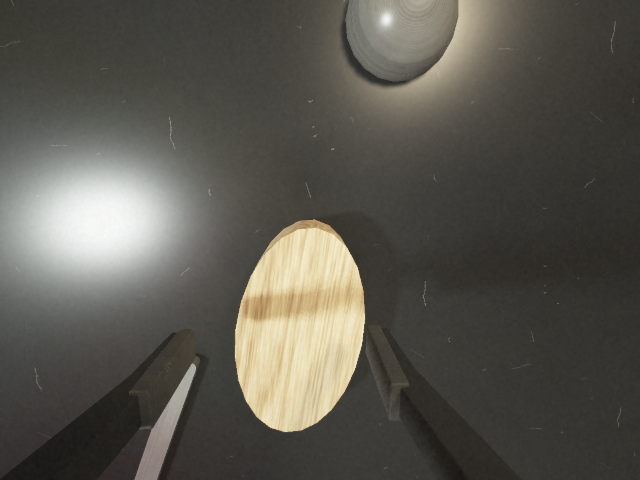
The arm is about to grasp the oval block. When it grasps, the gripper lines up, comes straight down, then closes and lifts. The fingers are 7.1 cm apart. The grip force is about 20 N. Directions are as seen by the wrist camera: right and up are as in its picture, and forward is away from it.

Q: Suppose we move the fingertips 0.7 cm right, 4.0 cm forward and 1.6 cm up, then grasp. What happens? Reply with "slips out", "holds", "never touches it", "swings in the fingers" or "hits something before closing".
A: holds

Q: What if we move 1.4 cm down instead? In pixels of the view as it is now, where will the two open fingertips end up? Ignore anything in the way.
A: (195, 377) and (365, 372)

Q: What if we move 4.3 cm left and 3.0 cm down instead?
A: (91, 416) and (265, 410)

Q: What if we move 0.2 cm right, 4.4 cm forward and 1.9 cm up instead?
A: (230, 283) and (358, 281)

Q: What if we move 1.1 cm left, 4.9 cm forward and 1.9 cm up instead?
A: (209, 282) and (333, 280)

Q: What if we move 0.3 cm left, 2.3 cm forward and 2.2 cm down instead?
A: (208, 373) and (353, 369)

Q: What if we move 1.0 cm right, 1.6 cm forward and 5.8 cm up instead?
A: (229, 206) and (381, 206)

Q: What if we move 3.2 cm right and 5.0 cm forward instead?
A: (285, 314) and (407, 312)

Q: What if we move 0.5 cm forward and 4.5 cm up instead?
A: (199, 233) and (364, 232)
